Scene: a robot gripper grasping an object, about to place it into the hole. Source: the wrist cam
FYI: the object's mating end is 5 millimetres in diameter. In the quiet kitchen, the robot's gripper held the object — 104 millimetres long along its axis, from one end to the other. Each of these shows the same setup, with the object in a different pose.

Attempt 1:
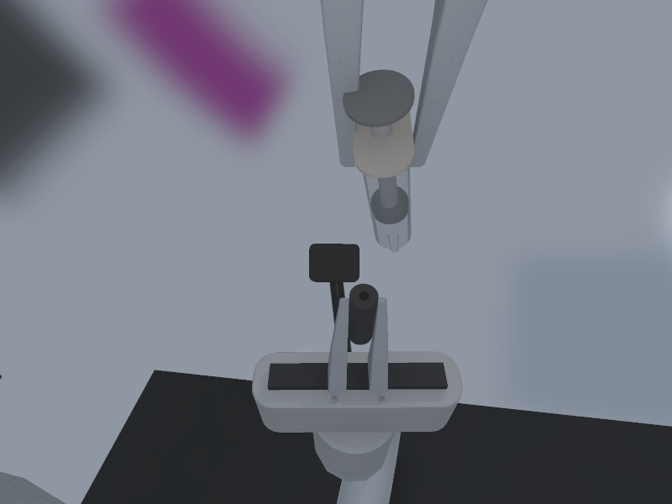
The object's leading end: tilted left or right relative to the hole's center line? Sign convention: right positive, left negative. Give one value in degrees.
7.7
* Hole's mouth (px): [364, 295]
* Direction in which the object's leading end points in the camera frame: [0.17, 0.42, 0.89]

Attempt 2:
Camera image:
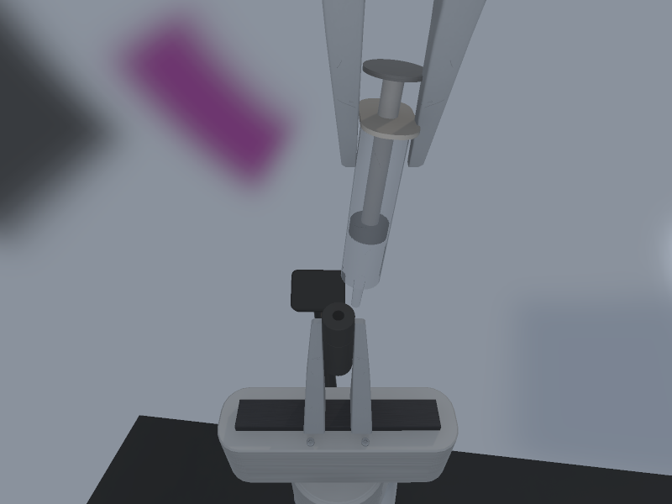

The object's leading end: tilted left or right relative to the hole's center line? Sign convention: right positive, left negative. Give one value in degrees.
-4.9
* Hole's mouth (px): [338, 315]
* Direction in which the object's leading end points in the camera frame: [-0.09, 0.79, 0.61]

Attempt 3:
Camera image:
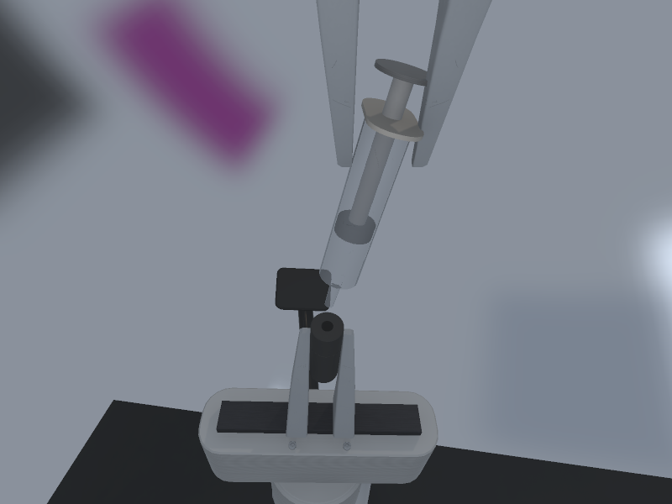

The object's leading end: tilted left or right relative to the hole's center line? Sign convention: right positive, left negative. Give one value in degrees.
-10.2
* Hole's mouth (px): [327, 326]
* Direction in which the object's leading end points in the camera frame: [-0.25, 0.78, 0.57]

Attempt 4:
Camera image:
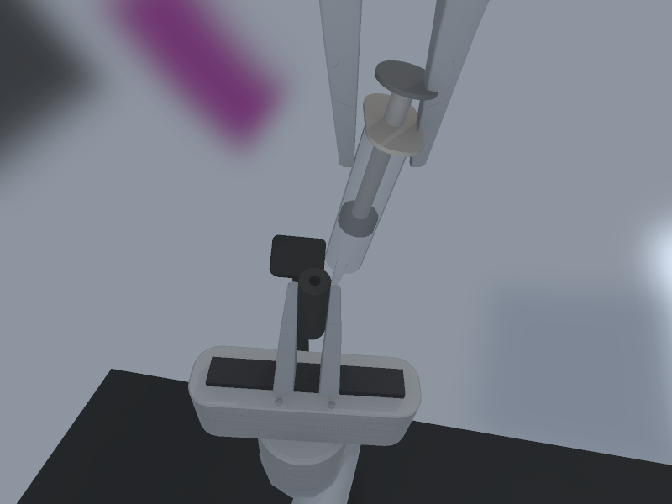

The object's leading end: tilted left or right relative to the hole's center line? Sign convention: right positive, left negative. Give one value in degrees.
-7.5
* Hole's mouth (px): [314, 280]
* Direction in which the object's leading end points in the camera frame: [-0.22, 0.65, 0.73]

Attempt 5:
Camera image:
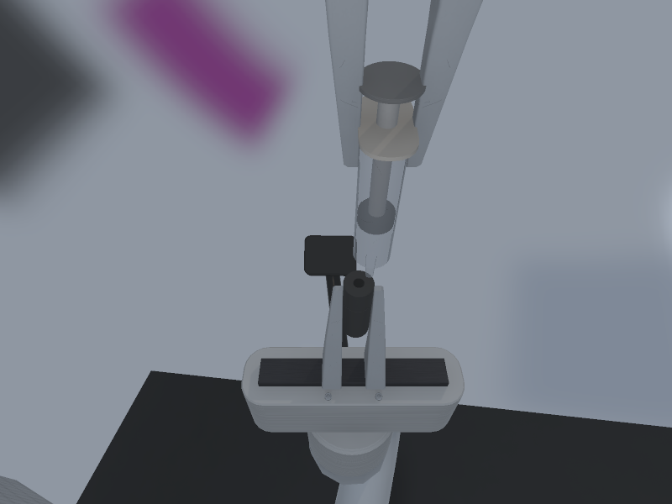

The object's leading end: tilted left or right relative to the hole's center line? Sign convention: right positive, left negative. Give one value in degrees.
0.0
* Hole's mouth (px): [358, 283]
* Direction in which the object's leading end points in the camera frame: [0.00, 0.60, 0.80]

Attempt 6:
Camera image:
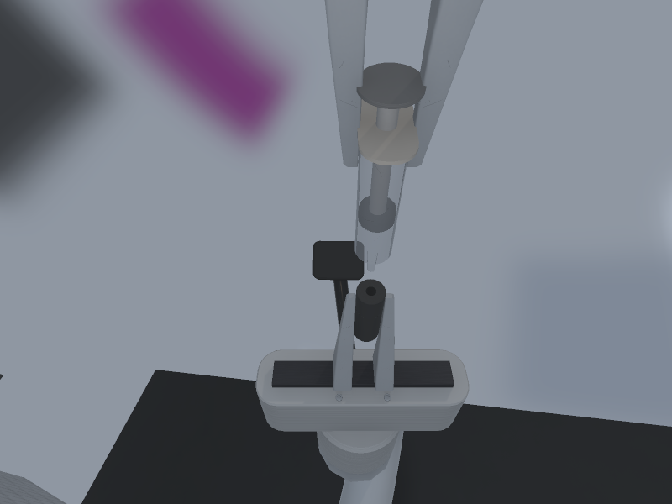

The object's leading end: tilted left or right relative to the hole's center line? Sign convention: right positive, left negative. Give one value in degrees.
0.4
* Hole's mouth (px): [371, 291]
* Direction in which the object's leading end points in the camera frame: [0.01, 0.56, 0.83]

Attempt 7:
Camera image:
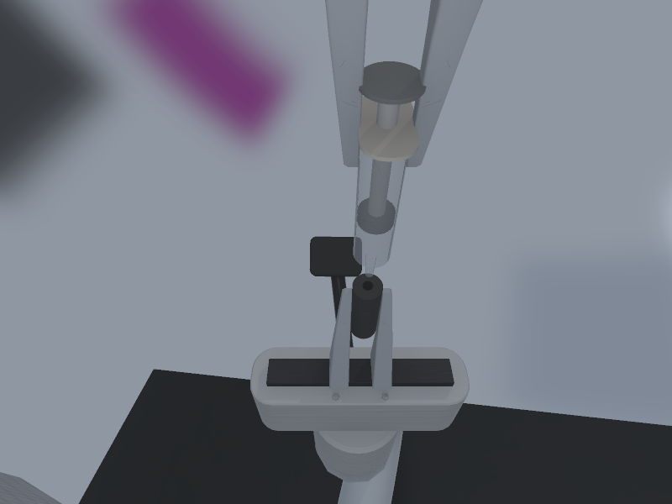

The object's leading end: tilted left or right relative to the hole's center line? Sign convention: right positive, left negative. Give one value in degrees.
0.0
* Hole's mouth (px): [367, 285]
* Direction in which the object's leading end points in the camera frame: [0.00, 0.60, 0.80]

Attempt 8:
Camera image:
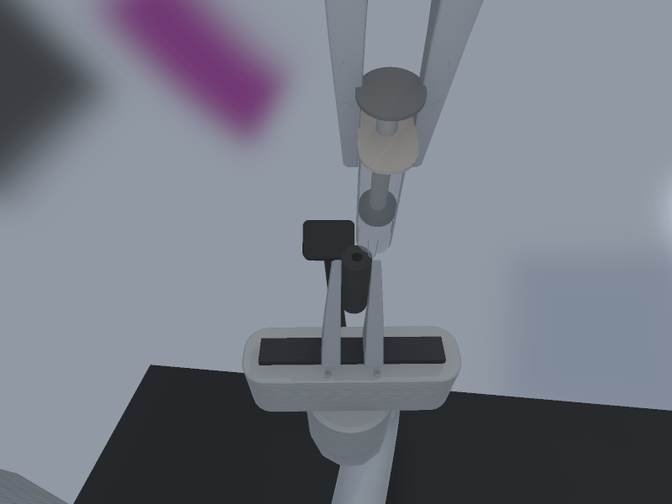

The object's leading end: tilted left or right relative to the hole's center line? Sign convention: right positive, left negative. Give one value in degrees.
0.3
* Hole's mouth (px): [356, 257]
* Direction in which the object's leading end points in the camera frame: [0.02, 0.46, 0.89]
